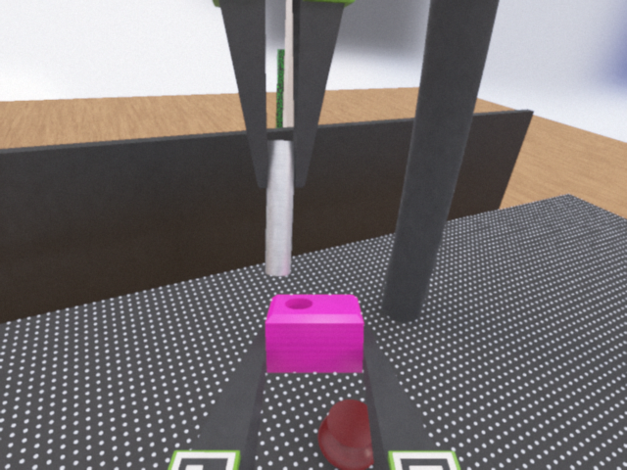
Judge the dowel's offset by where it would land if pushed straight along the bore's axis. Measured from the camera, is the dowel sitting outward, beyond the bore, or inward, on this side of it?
Outward

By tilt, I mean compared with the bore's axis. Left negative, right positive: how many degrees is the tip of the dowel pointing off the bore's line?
-3°

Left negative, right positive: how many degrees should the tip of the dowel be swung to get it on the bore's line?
3°

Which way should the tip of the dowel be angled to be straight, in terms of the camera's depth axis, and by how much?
Away from the camera, 2°

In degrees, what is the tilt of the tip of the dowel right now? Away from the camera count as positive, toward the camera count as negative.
-2°

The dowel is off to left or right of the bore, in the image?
Left
